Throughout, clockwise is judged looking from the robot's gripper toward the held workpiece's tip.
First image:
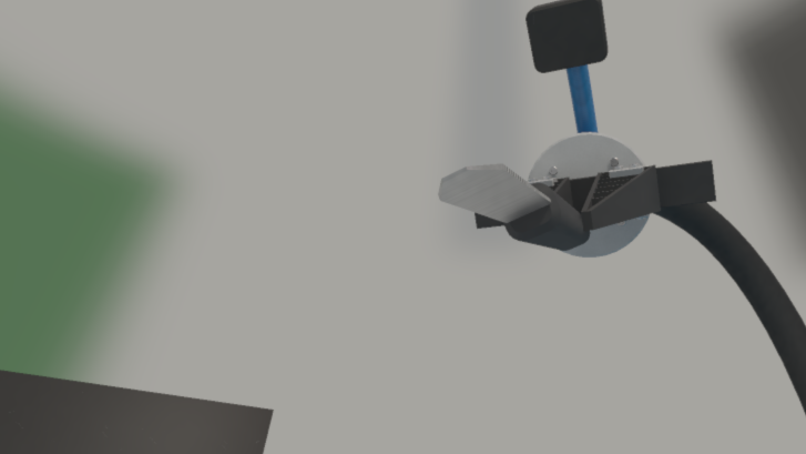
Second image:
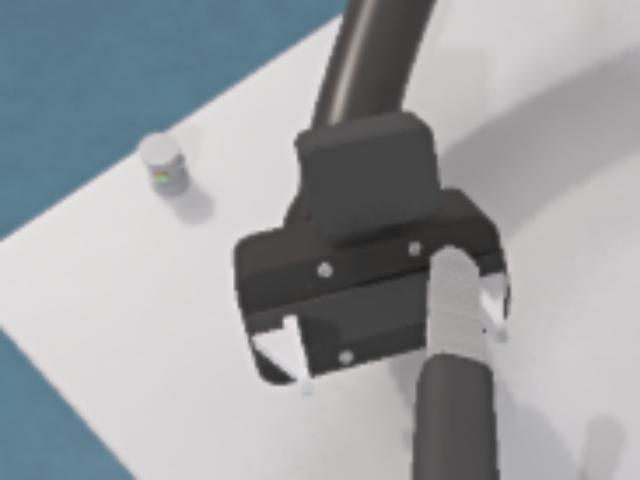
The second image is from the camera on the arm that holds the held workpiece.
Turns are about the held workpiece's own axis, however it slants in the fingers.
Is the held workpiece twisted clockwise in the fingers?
yes
